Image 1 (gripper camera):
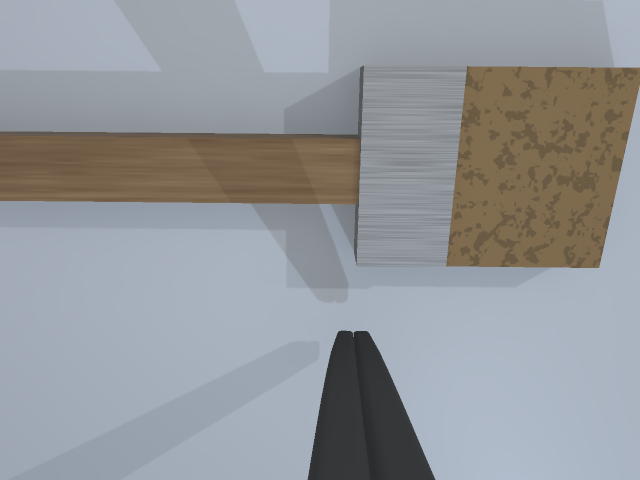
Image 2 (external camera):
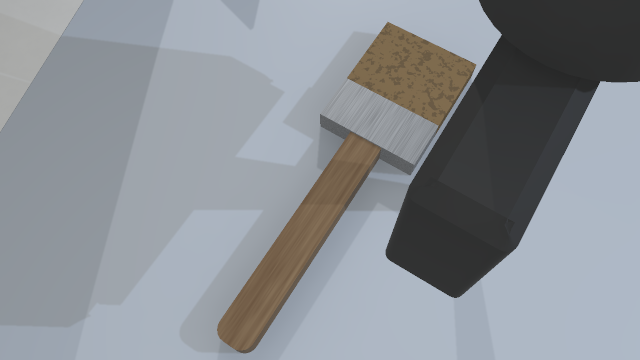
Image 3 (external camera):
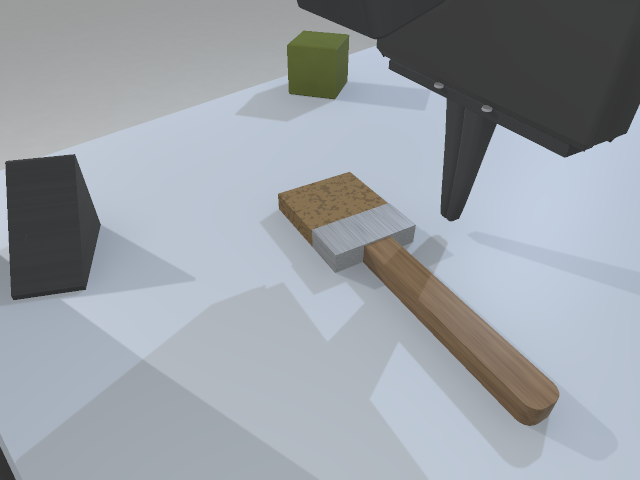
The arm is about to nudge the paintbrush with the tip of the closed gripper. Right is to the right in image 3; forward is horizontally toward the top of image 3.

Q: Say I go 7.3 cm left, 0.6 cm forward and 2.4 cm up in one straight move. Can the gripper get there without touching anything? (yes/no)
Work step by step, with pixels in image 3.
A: Path of the gripper's tip: [449, 217] to [330, 178]
Height above the table: 0.9 cm to 3.3 cm
Nothing is in the way.
Answer: yes
